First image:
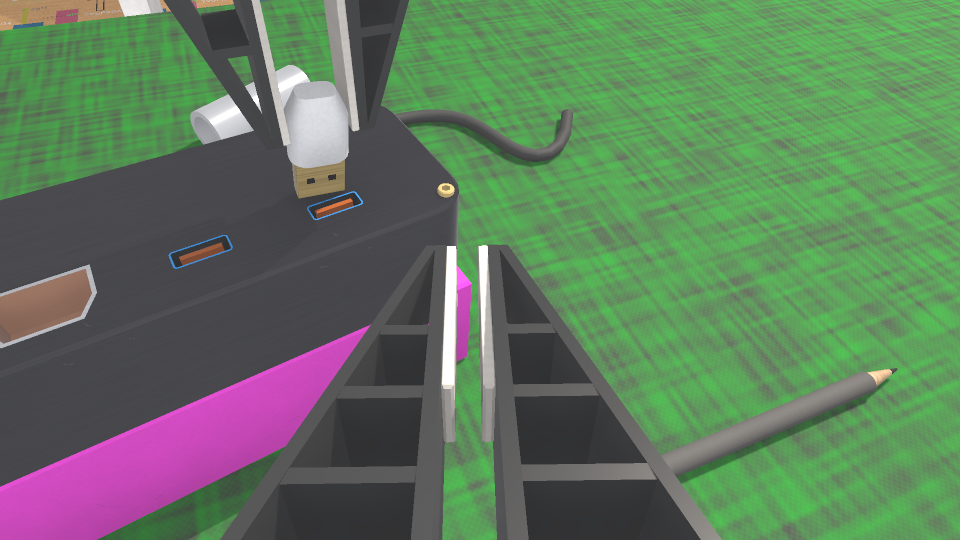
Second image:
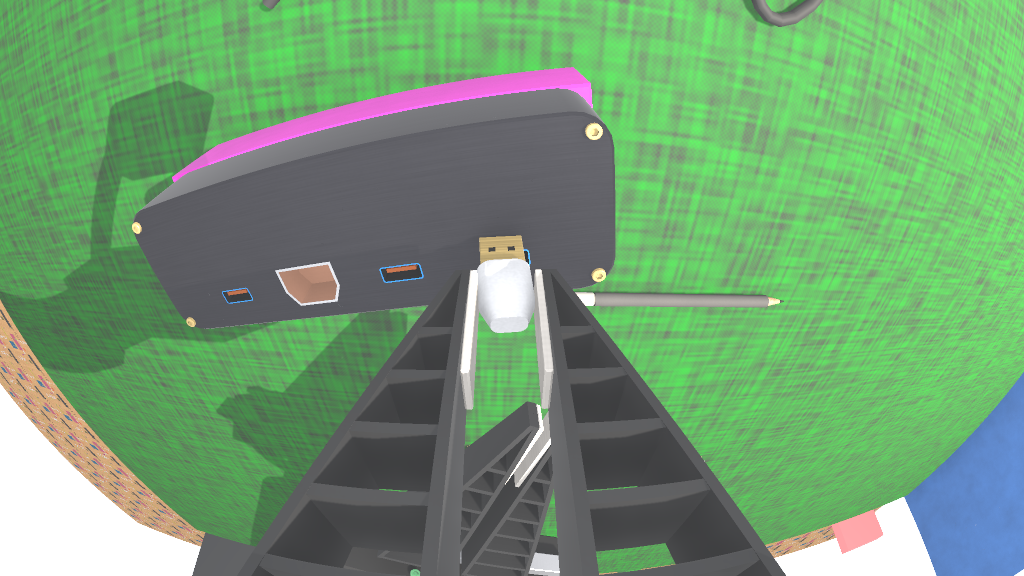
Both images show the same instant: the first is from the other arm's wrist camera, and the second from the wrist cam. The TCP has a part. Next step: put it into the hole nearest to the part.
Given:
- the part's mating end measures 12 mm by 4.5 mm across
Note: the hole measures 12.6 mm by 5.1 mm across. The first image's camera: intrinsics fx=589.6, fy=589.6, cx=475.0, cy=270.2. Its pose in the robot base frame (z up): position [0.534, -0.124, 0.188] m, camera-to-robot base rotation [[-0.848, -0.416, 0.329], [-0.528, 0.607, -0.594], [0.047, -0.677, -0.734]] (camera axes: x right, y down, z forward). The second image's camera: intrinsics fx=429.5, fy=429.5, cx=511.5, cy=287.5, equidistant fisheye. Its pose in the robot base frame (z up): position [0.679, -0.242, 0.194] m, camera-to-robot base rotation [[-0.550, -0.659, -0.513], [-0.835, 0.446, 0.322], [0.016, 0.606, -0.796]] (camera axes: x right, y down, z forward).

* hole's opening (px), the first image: [335, 205]
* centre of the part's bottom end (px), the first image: [319, 188]
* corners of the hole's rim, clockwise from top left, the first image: [307, 207], [354, 192], [362, 203], [315, 219]
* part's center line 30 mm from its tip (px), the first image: [315, 92]
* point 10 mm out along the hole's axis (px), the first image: [329, 173]
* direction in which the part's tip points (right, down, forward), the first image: [-0.17, 0.59, 0.79]
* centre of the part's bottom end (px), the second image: [500, 242]
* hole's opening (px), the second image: [507, 259]
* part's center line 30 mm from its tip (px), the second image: [509, 322]
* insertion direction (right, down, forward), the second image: [-0.02, -0.61, 0.80]
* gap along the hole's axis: 1 mm
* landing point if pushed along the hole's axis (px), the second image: [500, 240]
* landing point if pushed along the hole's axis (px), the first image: [320, 191]
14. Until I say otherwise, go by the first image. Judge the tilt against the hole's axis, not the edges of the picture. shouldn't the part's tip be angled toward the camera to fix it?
yes
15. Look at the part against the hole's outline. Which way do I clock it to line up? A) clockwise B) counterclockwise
B
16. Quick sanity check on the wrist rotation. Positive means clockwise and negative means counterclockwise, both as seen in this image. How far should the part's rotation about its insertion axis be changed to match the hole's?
-8°
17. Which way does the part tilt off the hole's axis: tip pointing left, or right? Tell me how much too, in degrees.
left, 5 degrees
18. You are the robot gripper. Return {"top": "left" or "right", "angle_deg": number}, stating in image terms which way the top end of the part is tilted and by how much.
{"top": "right", "angle_deg": 5}
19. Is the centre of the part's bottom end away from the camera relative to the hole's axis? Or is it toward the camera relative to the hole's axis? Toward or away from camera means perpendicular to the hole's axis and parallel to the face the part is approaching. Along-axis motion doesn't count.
away
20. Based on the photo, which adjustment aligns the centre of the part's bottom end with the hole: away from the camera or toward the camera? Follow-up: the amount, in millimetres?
toward, 6 mm
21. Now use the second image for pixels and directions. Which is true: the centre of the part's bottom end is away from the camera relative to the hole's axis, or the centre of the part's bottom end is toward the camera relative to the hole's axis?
toward
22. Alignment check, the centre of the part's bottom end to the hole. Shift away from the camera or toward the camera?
away
